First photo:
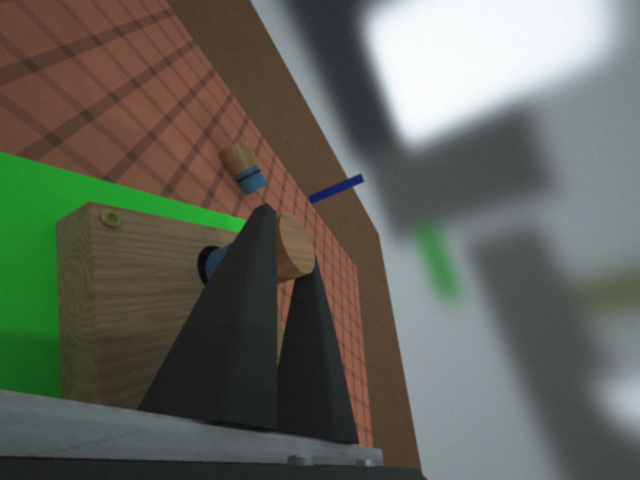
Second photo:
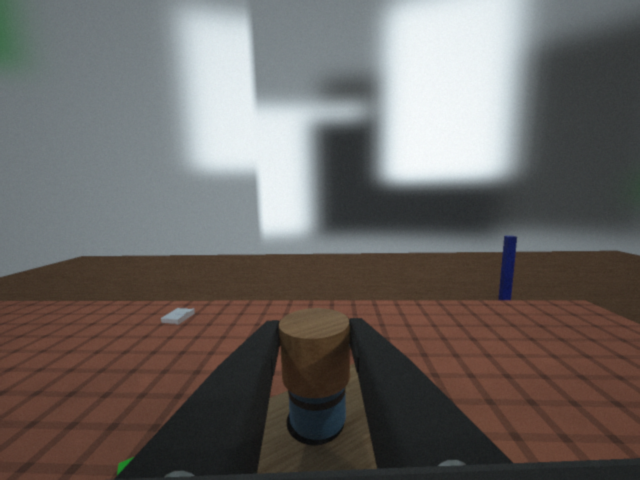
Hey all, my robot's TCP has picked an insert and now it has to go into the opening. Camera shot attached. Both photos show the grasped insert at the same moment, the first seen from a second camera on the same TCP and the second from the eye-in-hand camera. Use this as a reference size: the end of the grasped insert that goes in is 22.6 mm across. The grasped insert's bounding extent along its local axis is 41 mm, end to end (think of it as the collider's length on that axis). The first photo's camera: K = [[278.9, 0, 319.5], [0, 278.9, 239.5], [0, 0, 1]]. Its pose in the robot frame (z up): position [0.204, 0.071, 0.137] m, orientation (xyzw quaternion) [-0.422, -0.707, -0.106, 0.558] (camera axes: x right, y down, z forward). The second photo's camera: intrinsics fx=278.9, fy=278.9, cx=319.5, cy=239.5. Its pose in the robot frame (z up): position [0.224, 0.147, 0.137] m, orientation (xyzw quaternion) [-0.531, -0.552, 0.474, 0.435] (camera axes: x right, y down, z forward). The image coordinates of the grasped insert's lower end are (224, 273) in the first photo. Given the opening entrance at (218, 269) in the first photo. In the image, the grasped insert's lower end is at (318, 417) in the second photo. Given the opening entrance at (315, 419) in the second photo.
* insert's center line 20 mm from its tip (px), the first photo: (258, 258)
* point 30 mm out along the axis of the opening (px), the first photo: (270, 249)
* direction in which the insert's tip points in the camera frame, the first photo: [-0.87, 0.35, 0.34]
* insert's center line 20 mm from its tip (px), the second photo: (316, 371)
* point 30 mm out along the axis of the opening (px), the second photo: (313, 353)
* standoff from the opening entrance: 3 mm
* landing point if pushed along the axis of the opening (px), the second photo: (318, 424)
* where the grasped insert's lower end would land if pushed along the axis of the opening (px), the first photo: (218, 275)
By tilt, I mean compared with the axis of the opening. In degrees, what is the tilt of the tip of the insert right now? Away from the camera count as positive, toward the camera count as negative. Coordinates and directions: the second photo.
-2°
